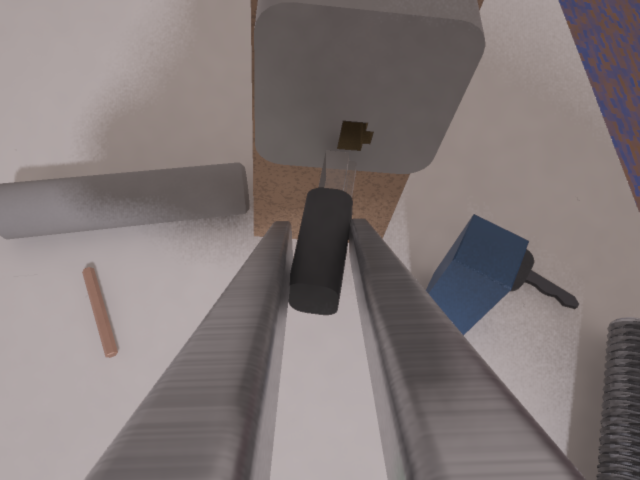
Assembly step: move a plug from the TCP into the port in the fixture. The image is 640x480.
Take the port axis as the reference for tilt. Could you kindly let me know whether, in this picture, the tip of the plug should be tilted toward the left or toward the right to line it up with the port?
The tip should be tilted toward the left.

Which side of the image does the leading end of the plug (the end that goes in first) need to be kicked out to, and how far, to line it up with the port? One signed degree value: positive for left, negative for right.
7°

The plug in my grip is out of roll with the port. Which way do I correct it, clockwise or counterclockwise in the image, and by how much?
Clockwise, by 7°.

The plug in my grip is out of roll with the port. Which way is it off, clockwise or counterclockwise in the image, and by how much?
Counterclockwise, by 7°.

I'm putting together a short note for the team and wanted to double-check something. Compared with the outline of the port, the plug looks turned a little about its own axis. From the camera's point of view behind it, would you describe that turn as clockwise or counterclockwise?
Counterclockwise

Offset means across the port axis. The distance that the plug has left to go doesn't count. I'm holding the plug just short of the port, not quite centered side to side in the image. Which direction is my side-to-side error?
Leftward.

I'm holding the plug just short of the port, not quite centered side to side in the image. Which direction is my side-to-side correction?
Rightward.

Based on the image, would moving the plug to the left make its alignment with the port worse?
Yes

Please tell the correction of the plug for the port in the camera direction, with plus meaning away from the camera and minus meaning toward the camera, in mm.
-7.6 mm

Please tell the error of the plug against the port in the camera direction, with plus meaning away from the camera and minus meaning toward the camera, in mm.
+7.6 mm

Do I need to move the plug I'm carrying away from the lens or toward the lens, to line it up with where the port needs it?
I need to move it toward the lens.

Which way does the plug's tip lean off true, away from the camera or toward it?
Away

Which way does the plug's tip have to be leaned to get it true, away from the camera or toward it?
Toward
